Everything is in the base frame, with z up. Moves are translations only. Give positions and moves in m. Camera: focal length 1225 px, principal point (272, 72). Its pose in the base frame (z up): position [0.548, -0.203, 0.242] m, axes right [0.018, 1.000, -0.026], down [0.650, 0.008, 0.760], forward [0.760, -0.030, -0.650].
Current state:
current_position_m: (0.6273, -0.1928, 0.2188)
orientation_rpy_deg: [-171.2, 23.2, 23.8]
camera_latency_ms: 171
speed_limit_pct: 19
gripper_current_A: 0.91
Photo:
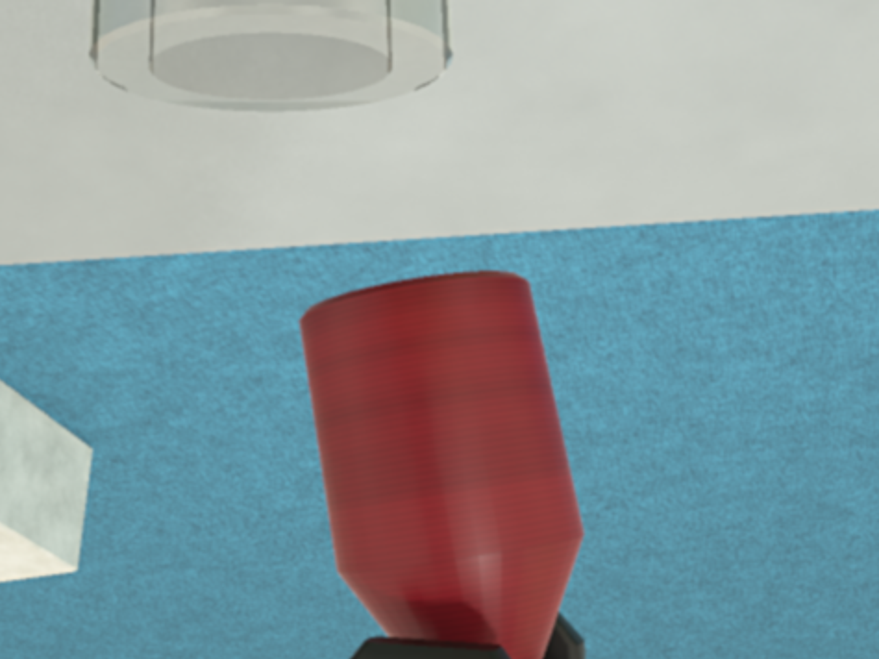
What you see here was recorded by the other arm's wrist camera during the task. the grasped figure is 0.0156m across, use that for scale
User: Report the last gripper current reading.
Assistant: 0.91 A
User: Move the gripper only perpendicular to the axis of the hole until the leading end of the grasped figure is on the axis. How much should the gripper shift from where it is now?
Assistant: (-0.0055, -0.0093, 0.0027)
